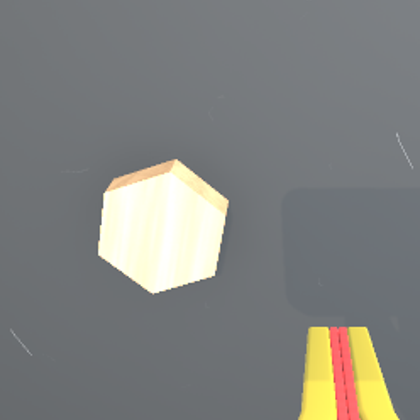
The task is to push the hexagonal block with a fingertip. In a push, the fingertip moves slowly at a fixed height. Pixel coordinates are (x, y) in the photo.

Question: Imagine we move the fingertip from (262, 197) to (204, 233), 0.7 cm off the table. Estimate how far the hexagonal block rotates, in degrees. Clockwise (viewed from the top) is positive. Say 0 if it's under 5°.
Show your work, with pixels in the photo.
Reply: In the photo, it goes mostly left.
The center of mass is at (164, 227).
The push's line passes below the center of mass.
Pushing left, below the center of mass, turns it clockwise.
Answer: 13
